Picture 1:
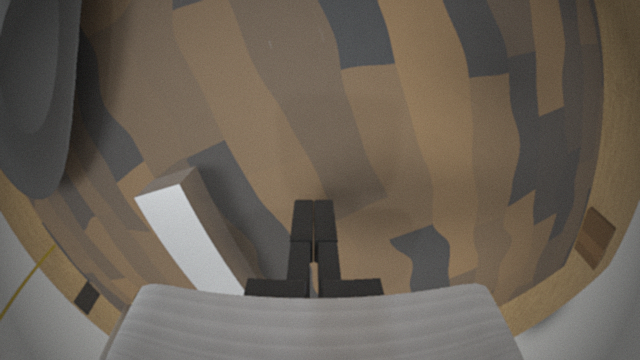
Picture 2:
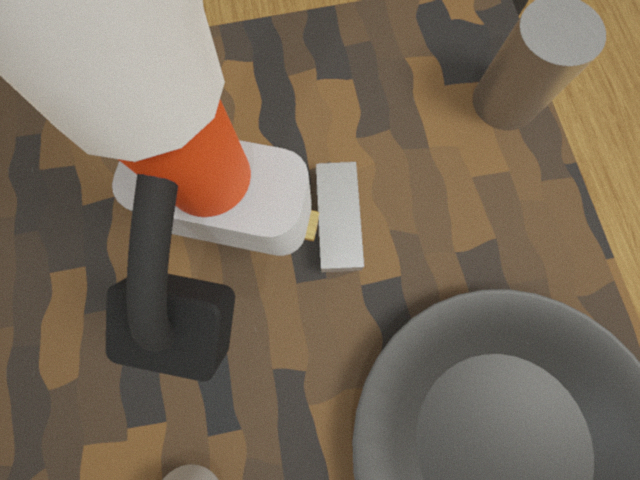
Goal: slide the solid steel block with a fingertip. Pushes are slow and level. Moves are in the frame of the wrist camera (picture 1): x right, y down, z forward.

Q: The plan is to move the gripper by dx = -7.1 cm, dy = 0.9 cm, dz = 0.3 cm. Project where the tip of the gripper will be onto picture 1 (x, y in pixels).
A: [178, 223]

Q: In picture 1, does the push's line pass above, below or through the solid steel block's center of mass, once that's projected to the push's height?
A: Above it

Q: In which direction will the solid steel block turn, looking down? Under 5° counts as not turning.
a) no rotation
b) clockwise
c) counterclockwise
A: c

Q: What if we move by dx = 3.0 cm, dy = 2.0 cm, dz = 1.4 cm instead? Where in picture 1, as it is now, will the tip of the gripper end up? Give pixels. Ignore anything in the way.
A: [372, 244]
